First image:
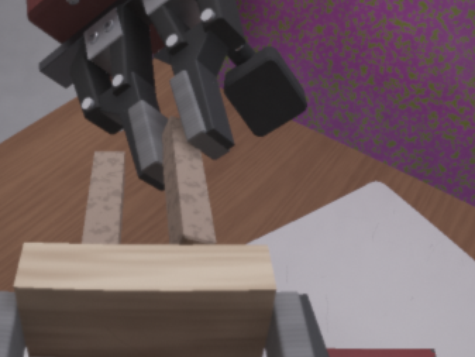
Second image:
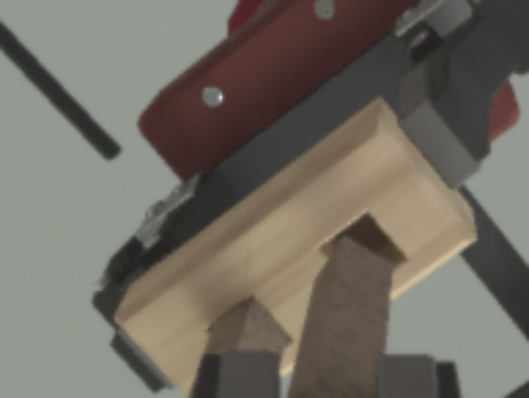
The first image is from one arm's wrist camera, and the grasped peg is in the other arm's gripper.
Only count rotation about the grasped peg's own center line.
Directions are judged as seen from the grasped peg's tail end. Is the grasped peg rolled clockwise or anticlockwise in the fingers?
clockwise
